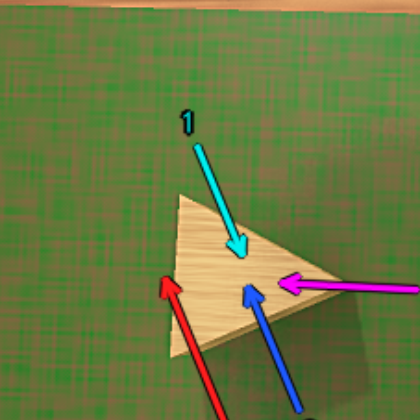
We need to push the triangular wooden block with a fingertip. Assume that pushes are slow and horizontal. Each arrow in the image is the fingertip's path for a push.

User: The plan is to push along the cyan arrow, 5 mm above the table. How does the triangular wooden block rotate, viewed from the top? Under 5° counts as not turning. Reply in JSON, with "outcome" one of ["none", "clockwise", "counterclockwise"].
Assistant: {"outcome": "counterclockwise"}
